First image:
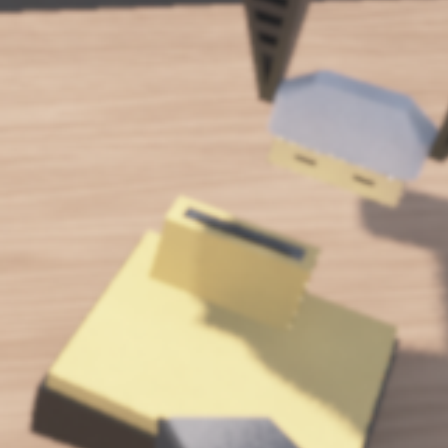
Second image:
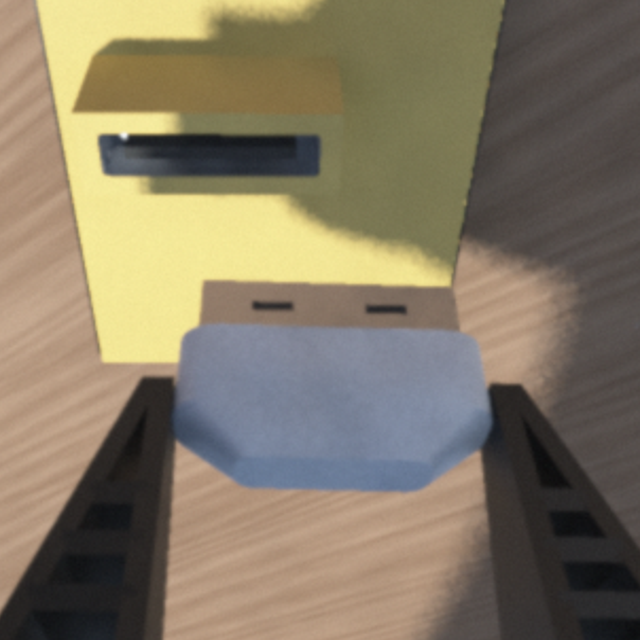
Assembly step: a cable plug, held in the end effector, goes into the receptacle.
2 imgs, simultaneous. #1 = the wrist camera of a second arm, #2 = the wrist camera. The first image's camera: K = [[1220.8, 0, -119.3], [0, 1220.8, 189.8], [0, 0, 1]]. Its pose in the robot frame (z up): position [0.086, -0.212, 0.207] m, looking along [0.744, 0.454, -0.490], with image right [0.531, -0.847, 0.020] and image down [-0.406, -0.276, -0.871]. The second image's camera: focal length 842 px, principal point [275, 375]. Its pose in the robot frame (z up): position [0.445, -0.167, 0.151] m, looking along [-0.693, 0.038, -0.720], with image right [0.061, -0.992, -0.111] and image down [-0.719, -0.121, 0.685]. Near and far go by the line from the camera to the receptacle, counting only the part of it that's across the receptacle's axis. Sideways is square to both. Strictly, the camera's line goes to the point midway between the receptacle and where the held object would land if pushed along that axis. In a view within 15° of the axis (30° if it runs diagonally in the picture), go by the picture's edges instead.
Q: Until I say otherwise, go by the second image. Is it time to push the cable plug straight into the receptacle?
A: Not yet. Swing the cable plug's rear end 9° nearer to the camera, pivoting on its leading end. Shift the cable plug 16.7 mm to the left and 5.5 mm nearer to the camera. Then guide it straight in.
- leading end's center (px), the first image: [332, 177]
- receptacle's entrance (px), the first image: [243, 233]
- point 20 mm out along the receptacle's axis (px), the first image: [264, 170]
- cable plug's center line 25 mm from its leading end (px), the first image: [361, 96]
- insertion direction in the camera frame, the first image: [-0.12, 0.84, 0.53]
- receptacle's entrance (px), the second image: [210, 155]
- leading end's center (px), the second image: [326, 298]
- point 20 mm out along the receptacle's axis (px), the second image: [202, 230]
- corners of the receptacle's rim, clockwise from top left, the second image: [96, 133], [321, 134], [319, 177], [102, 176]
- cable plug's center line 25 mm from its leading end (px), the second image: [332, 459]
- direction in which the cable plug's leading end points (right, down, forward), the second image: [0.01, -0.80, 0.61]
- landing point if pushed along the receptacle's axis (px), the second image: [318, 189]
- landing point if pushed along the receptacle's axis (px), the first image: [299, 265]
